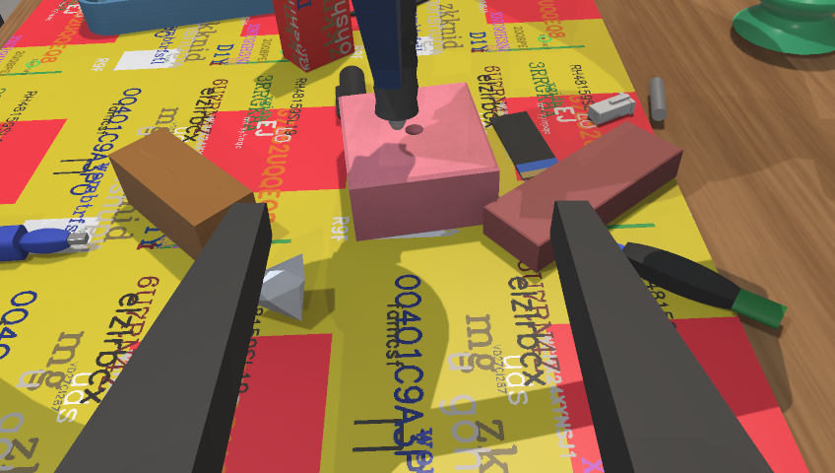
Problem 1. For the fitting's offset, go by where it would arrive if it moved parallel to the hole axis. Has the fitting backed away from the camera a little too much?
No
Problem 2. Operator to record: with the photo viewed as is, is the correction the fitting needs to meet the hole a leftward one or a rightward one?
Rightward
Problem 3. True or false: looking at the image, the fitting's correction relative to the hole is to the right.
True
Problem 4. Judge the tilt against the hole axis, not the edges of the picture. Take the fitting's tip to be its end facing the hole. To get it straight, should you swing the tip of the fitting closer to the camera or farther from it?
farther
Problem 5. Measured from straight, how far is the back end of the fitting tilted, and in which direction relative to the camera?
7°, away from the camera
